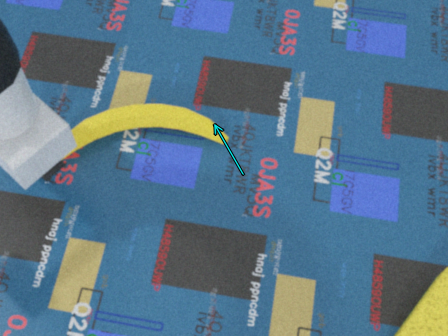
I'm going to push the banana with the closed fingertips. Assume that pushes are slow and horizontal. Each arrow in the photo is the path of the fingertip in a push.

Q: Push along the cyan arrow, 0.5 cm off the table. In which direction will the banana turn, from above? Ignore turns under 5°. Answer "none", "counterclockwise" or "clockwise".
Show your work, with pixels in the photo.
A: The push goes from (243, 174) to (214, 125).
In the photo, it goes mostly up.
The center of mass is at (136, 124).
The push's line passes right of the center of mass.
Pushing up, right of the center of mass, turns it counterclockwise.
Answer: counterclockwise
